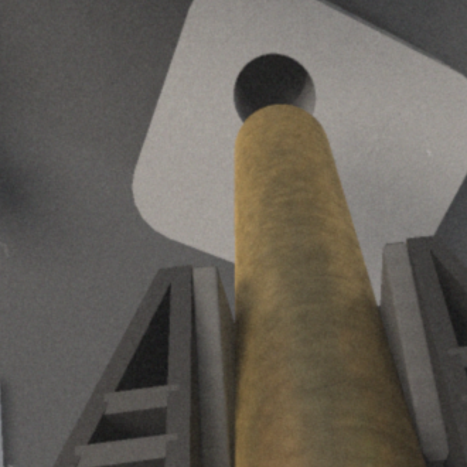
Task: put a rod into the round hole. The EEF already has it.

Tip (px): (282, 152)
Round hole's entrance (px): (274, 97)
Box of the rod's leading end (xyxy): [234, 104, 329, 196]
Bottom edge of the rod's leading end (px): (284, 196)
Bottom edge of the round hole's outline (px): (276, 139)
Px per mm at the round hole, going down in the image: 6.1
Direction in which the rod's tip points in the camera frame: [-0.13, -0.58, 0.80]
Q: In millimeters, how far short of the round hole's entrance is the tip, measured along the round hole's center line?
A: Can't tell exactly from nearly end-on: about 23 to 38 mm. A look from the side would help.
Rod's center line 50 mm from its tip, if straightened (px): (301, 301)
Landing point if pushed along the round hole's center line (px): (277, 114)
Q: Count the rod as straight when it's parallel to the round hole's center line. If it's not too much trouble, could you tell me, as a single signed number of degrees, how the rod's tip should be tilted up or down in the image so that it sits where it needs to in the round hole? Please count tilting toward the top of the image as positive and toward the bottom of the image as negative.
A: -7°
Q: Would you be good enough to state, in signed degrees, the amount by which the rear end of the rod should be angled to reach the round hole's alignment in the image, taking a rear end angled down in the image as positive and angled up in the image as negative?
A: -7°
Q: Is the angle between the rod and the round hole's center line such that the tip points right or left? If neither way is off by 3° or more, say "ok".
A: ok
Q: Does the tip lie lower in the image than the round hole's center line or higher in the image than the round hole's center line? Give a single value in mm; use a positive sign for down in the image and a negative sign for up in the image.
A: 2.9
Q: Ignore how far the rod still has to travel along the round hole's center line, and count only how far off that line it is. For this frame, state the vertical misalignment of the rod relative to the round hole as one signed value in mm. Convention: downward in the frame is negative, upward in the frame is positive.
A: -2.9 mm
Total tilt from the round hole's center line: 7°
